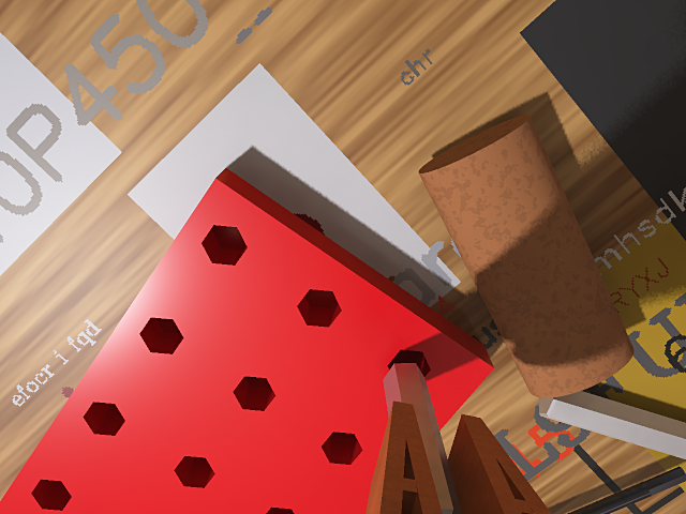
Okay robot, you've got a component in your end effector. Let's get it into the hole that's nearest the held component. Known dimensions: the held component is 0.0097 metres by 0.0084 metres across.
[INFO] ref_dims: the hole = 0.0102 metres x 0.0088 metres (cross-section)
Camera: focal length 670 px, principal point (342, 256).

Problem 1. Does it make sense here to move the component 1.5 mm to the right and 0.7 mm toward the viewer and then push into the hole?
Not yet. Roll the component 5.2° clockwise, as seen from its tail end. Then make that move, and push it straight in.
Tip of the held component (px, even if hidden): (404, 378)
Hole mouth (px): (409, 367)
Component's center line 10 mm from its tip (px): (409, 401)
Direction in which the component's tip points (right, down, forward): [-0.02, -0.33, 0.95]
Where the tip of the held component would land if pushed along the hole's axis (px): (402, 371)
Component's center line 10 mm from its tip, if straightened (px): (407, 401)
